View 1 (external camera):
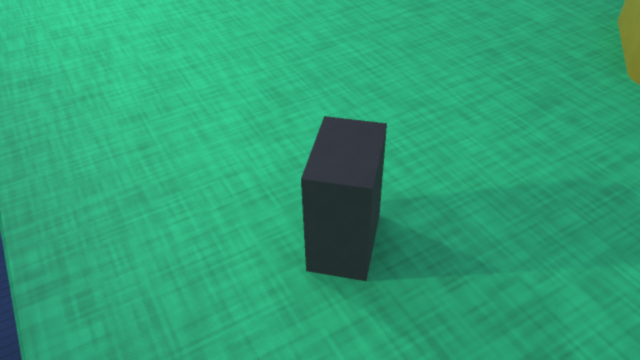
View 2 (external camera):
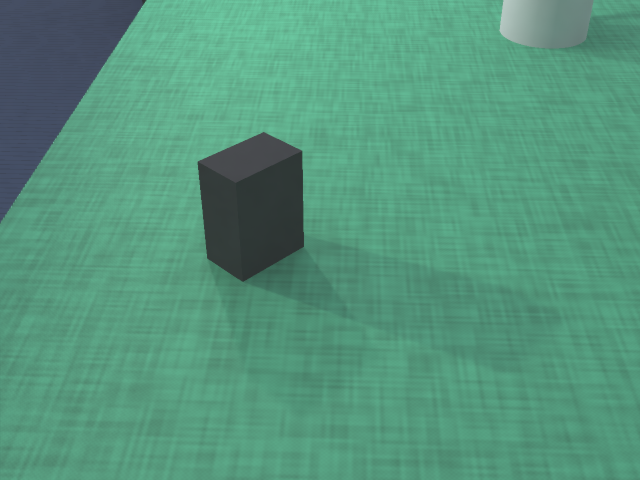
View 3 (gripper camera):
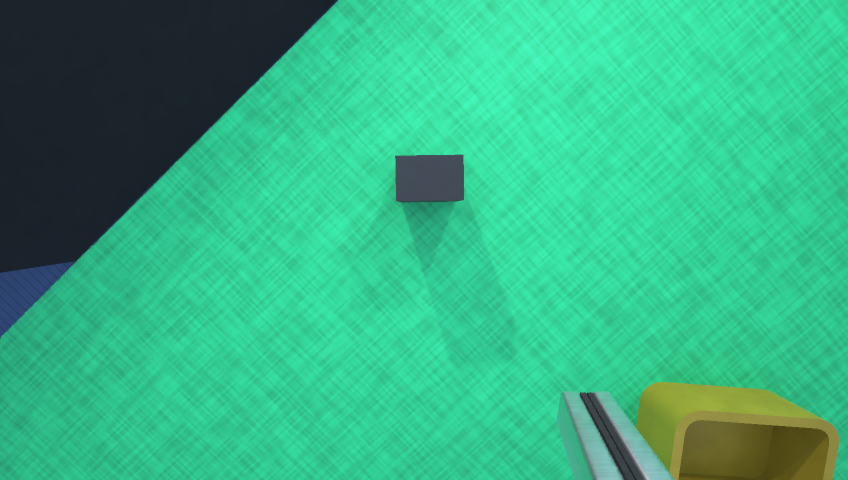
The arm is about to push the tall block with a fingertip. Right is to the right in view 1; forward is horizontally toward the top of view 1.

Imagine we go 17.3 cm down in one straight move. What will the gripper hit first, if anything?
Nothing
